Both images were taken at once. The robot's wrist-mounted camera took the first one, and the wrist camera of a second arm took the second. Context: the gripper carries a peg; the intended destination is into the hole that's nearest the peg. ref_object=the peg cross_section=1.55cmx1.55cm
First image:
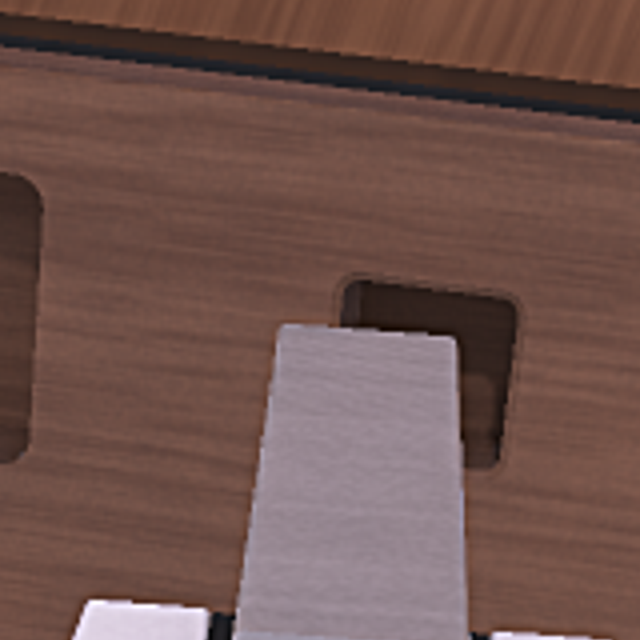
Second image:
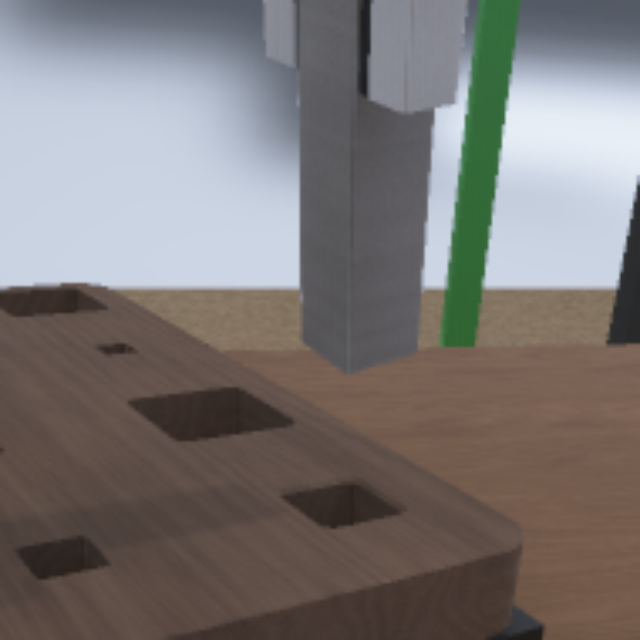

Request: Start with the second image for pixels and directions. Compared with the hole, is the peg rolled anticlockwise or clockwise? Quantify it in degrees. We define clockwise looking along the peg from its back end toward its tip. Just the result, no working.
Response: 1 deg anticlockwise
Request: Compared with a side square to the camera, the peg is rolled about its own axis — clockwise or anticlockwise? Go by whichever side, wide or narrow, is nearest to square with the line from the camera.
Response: Anticlockwise
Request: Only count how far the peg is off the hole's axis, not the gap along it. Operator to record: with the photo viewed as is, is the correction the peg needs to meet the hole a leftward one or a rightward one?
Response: Leftward
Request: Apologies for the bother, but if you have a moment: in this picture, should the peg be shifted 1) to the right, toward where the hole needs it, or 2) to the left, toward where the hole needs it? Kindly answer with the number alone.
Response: 2
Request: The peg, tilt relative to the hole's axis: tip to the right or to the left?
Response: Right
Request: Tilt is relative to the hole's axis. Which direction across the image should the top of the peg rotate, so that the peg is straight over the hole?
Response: Right
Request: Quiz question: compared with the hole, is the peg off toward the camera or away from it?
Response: Away from it
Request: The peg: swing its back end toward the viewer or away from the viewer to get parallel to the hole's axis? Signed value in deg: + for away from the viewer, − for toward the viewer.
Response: +12
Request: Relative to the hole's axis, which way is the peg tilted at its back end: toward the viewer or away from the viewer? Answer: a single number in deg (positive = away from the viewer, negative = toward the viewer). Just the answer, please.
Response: -12
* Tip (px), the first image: [361, 413]
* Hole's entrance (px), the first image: [420, 378]
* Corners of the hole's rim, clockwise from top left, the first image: [343, 279], [520, 302], [497, 475], [325, 451]
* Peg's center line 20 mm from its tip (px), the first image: [356, 508]
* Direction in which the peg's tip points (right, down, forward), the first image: [0.04, -0.48, 0.88]
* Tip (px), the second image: [358, 346]
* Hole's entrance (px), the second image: [341, 501]
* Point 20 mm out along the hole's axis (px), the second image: [349, 399]
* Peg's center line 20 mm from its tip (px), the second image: [362, 236]
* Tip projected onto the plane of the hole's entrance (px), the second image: [347, 494]
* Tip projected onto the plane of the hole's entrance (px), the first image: [403, 349]
